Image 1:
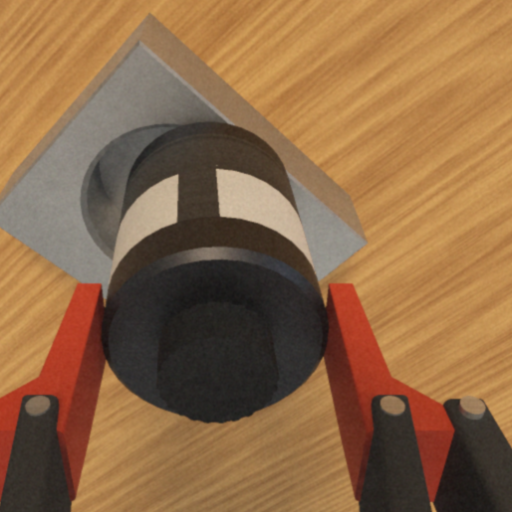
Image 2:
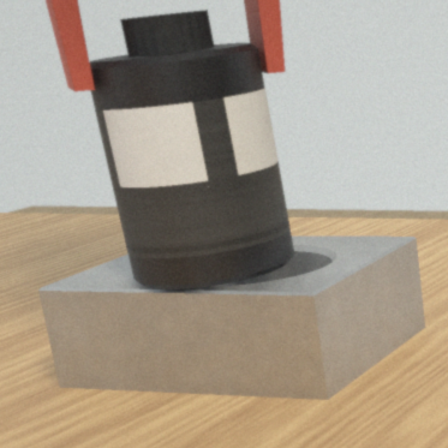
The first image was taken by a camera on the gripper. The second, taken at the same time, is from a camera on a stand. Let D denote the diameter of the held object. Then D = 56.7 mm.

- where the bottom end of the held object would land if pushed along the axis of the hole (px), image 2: (216, 272)
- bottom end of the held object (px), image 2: (216, 269)
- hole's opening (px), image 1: (171, 208)

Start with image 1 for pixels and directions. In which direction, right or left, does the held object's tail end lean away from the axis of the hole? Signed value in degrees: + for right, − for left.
+2

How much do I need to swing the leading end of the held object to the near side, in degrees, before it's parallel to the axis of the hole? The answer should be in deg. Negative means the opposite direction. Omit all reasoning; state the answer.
-1
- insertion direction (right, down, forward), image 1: [0.00, -0.52, 0.85]

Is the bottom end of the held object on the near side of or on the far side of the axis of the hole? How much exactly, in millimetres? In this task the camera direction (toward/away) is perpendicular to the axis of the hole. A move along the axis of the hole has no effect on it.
near side, 7.0 mm

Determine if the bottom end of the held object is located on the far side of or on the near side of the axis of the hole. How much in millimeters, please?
near side, 7.0 mm
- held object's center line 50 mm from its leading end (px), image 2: (187, 128)

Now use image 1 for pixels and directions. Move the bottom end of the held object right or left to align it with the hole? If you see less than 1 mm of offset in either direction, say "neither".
left

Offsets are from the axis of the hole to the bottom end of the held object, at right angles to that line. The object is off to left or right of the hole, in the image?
Right
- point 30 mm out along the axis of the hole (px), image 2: (236, 182)
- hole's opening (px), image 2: (249, 264)
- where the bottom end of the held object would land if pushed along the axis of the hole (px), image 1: (208, 193)
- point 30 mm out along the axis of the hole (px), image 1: (165, 255)
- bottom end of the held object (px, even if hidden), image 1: (208, 195)
